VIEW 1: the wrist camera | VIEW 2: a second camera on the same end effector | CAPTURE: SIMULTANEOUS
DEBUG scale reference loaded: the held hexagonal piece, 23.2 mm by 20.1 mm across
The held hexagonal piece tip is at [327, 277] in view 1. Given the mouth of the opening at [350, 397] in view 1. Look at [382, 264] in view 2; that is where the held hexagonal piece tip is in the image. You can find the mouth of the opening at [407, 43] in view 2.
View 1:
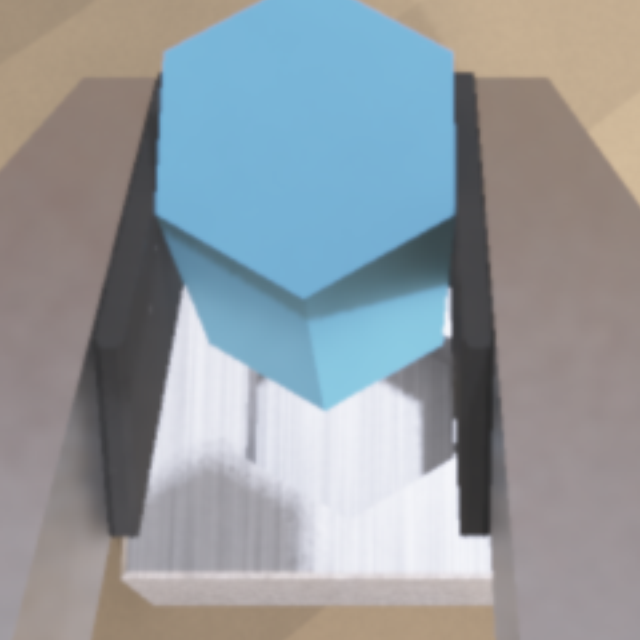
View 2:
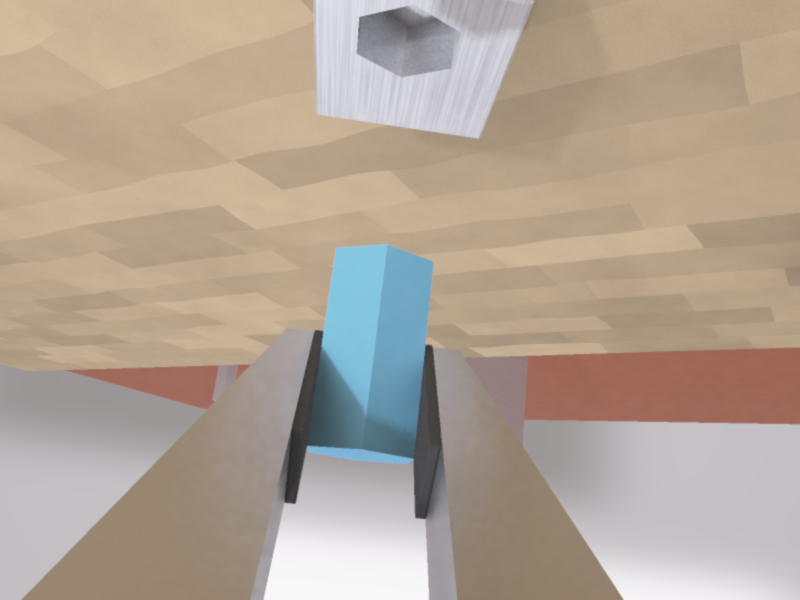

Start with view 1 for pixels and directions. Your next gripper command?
It's lined up and straight, so push it straight in.
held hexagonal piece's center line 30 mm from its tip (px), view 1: [312, 174]
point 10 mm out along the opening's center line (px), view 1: [348, 380]
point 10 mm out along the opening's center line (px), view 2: [402, 80]
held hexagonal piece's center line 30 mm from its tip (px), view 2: [365, 405]
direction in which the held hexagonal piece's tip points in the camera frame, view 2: [0.11, -0.95, 0.30]
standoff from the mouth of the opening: 55.5 mm
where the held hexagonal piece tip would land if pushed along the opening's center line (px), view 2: [410, 43]
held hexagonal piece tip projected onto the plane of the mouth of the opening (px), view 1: [343, 398]
